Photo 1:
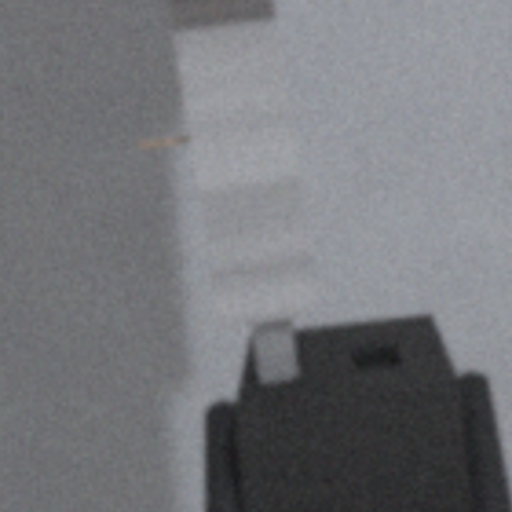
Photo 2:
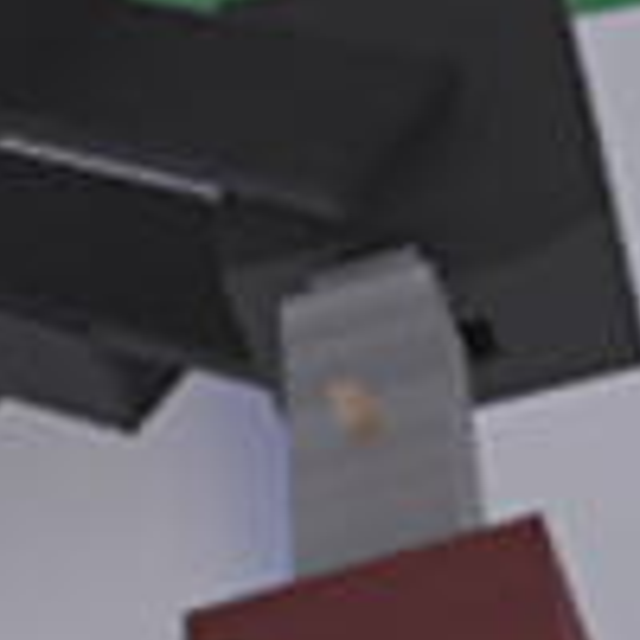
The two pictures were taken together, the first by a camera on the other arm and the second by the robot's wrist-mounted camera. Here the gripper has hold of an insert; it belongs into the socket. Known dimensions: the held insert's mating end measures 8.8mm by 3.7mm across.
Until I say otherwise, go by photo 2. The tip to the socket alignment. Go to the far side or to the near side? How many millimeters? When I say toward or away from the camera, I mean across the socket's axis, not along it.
9.0 mm to the far side
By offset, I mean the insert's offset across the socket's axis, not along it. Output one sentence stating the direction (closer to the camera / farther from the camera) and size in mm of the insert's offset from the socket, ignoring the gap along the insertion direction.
The insert is 9.0 mm closer to the camera.
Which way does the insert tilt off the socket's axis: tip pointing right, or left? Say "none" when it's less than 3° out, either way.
none
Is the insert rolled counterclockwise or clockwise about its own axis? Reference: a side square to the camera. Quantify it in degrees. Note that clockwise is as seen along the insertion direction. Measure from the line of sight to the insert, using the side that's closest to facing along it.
13° counterclockwise
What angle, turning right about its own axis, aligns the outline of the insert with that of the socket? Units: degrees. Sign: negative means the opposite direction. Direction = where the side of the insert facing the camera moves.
2
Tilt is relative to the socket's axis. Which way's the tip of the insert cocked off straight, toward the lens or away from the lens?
Away
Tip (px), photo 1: (279, 371)
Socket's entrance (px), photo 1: (374, 354)
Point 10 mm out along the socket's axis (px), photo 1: (366, 260)
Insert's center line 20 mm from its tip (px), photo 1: (250, 176)
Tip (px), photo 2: (369, 278)
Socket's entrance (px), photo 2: (439, 351)
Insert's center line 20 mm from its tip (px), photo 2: (384, 443)
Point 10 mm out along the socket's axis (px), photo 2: (450, 436)
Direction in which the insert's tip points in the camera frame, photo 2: [-0.17, -0.57, 0.80]
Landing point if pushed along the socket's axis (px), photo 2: (369, 276)
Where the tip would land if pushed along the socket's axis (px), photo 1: (279, 373)
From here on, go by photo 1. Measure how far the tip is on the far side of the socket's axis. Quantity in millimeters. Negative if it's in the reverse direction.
-3.2
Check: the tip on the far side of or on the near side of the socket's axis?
Near side
